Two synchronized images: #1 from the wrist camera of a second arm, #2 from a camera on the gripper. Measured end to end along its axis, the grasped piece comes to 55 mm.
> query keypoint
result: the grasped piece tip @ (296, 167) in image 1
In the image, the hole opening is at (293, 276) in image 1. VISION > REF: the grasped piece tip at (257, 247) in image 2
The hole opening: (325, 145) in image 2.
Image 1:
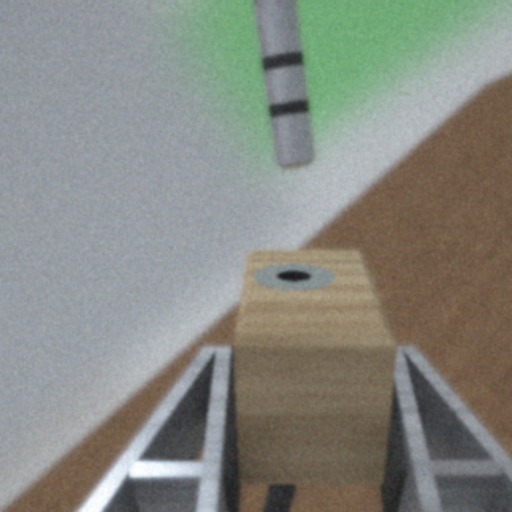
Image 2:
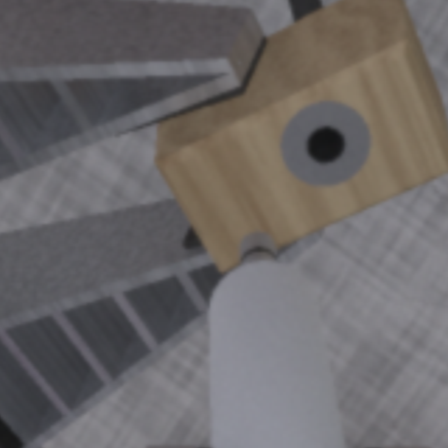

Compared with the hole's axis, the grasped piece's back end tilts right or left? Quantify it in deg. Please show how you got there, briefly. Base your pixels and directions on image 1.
Leading end at (296, 167)
10 mm back along its center line: (279, 37)
If it were straight, that would be at (298, 35)
The difference has a component of 18.8 px left
At about 12.3 px/mm, that's 18.8 / 12.3 = 1.5 mm
Its back end leans asin(1.5 / 10) = 9° that way, so its leading end points right
So: left, 9°
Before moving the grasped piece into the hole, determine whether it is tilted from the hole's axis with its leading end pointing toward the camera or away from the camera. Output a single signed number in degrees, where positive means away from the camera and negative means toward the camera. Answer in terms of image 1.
-6
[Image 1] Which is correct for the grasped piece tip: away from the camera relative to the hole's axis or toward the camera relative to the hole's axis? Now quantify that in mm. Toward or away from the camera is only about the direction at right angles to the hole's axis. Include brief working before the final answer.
Image 1: leading end at (296, 167), hole at (293, 276)
Image 2: leading end at (257, 247), hole at (325, 145)
Let g be the gap along the axis, d the offset away from image 1's camera, and s the offset to the right in image 1
s ≈ 0.2 mm
In image 1 it looks 9.4 mm out along the axis: 0.95 g + 0.32 d = 9.4
In image 2 it looks -7.2 mm across the axis (right is positive): 0.95 d + 0.3 s = -7.2
Solving: g = 12.5 mm, d = -7.6 mm
So: toward, 7.6 mm
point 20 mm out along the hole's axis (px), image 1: (295, 66)
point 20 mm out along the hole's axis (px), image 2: (336, 261)
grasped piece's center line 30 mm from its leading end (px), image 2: (273, 409)
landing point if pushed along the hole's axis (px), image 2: (256, 177)
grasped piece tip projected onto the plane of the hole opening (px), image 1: (295, 301)
